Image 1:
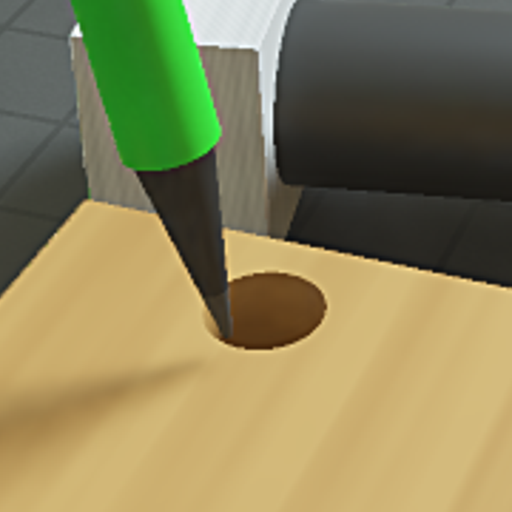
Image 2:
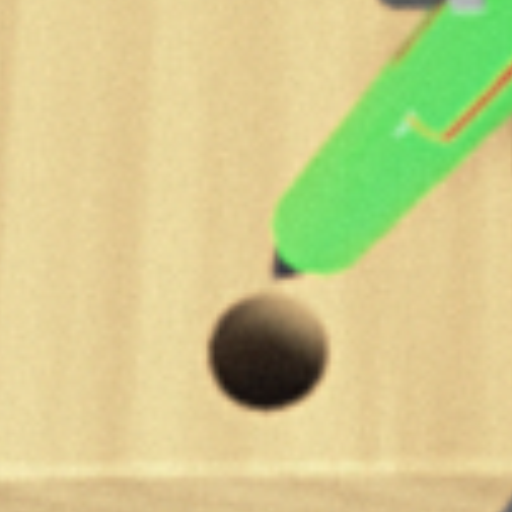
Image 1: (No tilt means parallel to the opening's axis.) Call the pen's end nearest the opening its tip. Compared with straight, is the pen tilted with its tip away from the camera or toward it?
It's tilted with its tip toward the camera.
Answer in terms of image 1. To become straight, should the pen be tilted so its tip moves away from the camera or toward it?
It should be tilted so its tip moves away from the camera.
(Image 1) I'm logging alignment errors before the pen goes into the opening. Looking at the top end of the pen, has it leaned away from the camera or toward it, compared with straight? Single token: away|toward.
away
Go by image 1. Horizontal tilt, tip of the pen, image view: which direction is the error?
Right
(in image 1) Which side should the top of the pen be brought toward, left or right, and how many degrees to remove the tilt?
Right, 10°
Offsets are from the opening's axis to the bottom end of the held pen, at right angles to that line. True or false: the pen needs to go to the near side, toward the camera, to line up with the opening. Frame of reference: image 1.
False
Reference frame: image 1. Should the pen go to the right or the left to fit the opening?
It should go to the right.
